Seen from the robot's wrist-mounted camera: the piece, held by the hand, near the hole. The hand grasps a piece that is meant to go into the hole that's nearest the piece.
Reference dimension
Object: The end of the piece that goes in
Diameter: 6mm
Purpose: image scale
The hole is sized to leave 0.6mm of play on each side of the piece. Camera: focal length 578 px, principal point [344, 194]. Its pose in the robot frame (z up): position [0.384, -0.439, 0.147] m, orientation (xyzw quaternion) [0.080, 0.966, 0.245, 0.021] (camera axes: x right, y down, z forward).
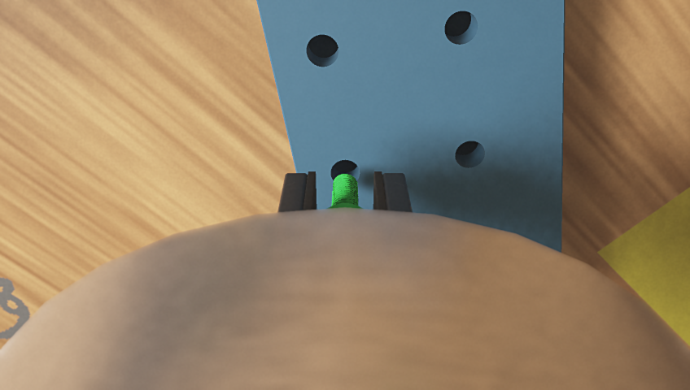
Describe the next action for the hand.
It's lined up and straight, so push it straight in.
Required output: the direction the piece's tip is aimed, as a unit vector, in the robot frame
[0.00, 0.00, -1.00]
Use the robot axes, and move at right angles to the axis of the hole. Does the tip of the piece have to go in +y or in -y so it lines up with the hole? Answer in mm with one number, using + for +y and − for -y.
-0.2
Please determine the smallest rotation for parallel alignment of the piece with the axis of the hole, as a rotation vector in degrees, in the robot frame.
[0, 0, 0]
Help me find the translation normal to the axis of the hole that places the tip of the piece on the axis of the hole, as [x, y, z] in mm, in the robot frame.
[0.0, -0.2, 0.0]
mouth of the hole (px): [345, 173]
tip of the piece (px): [345, 184]
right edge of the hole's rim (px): [359, 173]
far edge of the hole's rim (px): [345, 186]
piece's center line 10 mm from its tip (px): [345, 205]
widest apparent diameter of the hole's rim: 29 px
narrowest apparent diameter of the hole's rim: 26 px
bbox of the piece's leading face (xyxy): [333, 173, 357, 195]
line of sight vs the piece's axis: 27.6°
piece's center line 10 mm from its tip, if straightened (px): [345, 205]
